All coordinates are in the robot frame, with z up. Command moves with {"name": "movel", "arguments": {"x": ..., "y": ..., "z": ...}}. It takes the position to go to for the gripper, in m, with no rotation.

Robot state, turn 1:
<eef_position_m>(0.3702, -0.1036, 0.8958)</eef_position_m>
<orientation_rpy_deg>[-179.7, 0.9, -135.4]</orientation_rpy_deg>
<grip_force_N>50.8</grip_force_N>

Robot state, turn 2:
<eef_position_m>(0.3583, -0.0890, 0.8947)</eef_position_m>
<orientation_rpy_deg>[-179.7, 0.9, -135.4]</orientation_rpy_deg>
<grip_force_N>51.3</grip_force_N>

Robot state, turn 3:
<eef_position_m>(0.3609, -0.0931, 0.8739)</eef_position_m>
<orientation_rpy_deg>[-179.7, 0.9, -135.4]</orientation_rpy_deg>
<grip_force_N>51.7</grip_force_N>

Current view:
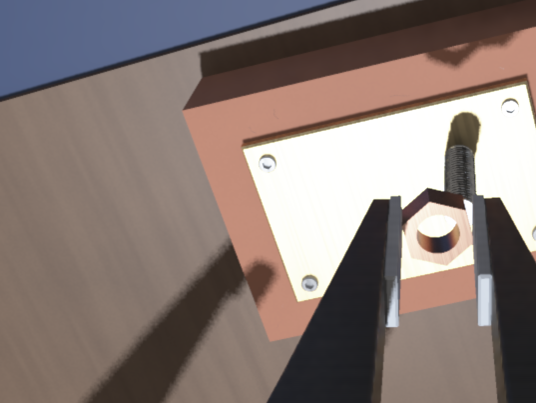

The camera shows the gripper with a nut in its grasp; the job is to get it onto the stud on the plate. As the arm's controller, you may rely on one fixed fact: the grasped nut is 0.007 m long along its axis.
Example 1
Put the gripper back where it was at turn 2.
{"name": "movel", "arguments": {"x": 0.3583, "y": -0.0890, "z": 0.8947}}

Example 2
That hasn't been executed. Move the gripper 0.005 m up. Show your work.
Now at (0.3609, -0.0931, 0.8739)
Move by (0.0000, 0.0000, 0.0050)
x: 0.3609 + 0.0000 = 0.3609
y: -0.0931 + 0.0000 = -0.0931
z: 0.8739 + 0.0050 = 0.8789
Answer: {"name": "movel", "arguments": {"x": 0.3609, "y": -0.0931, "z": 0.8789}}

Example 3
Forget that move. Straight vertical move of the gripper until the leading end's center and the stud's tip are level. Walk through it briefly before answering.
Now at (0.3609, -0.0931, 0.8739)
Move by (0.0000, 0.0000, -0.0241)
x: 0.3609 + 0.0000 = 0.3609
y: -0.0931 + 0.0000 = -0.0931
z: 0.8739 - 0.0241 = 0.8498
Answer: {"name": "movel", "arguments": {"x": 0.3609, "y": -0.0931, "z": 0.8498}}
